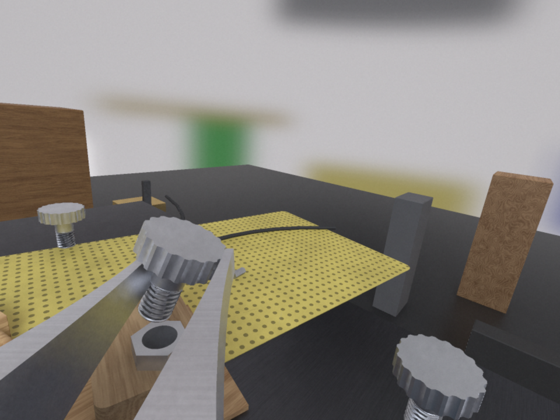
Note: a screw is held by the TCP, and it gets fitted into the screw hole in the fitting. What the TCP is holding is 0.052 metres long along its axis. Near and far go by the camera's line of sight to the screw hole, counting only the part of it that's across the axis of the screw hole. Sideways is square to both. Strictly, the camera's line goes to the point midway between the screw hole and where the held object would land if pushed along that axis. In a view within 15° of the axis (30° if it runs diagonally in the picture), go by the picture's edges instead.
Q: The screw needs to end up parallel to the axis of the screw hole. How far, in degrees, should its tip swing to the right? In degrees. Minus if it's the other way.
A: 21
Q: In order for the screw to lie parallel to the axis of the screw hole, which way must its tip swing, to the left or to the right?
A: right
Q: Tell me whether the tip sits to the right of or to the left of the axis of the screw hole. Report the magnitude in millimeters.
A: left, 2.6 mm
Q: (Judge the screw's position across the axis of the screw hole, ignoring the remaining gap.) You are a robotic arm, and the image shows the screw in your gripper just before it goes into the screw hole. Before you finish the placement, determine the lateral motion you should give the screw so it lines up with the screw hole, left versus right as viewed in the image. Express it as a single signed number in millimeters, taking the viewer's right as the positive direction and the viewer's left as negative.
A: +2.6 mm
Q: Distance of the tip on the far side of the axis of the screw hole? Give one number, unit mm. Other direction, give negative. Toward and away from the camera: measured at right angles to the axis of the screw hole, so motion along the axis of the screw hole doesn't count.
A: -2.8
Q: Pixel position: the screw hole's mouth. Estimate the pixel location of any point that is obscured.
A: (160,336)
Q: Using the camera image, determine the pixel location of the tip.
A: (154,311)
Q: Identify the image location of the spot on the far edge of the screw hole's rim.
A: (159,325)
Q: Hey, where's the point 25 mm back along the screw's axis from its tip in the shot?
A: (169,277)
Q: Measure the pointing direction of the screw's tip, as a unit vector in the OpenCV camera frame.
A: [-0.44, 0.87, 0.21]
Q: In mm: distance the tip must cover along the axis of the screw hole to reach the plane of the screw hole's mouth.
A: 21.2 mm
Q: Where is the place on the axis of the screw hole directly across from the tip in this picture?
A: (158,308)
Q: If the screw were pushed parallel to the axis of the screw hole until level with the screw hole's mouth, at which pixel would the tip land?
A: (155,340)
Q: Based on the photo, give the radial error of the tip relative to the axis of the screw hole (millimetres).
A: 3.8 mm
